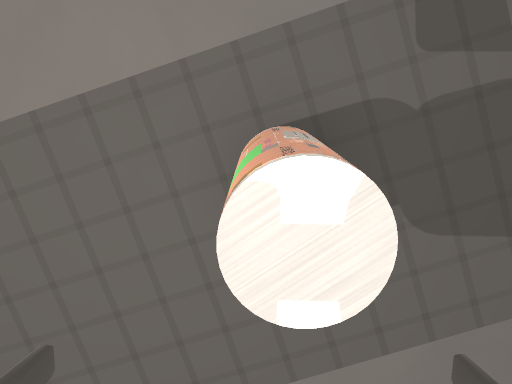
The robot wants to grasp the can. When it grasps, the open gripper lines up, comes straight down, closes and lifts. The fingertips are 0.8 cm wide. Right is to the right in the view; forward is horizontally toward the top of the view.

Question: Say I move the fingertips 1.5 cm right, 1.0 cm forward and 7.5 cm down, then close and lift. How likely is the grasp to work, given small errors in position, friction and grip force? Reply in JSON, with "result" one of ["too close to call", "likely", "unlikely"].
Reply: {"result": "likely"}

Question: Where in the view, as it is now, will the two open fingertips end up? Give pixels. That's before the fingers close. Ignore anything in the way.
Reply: (179, 222) and (412, 227)
